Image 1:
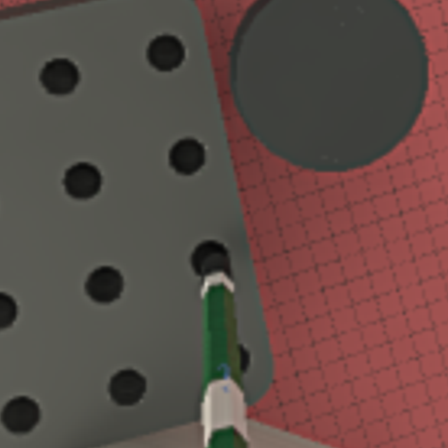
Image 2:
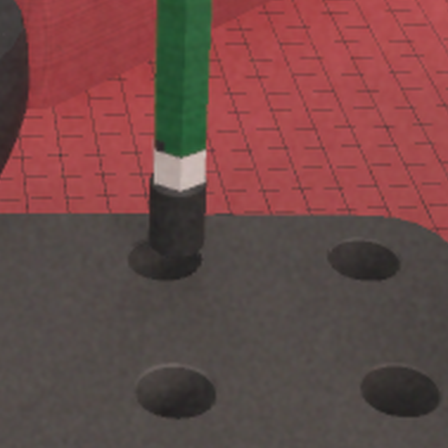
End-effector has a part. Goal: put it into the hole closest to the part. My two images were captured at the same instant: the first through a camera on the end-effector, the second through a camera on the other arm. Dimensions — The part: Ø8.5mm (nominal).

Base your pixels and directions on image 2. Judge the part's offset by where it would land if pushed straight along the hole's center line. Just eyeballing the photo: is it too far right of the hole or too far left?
It's too far right.

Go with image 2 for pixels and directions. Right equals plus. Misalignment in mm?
2 mm

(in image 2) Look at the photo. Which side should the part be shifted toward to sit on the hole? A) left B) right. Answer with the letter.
A

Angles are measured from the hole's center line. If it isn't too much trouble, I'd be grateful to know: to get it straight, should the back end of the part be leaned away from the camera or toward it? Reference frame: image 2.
Away

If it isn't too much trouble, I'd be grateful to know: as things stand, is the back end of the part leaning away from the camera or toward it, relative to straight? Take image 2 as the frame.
Toward

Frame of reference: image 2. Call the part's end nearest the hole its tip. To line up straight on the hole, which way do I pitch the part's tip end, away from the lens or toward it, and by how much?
Toward the lens, 2°

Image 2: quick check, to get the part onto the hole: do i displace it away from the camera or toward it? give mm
toward the camera, 2 mm

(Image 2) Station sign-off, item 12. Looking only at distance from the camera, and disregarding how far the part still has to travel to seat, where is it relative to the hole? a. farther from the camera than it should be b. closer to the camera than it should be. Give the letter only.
a
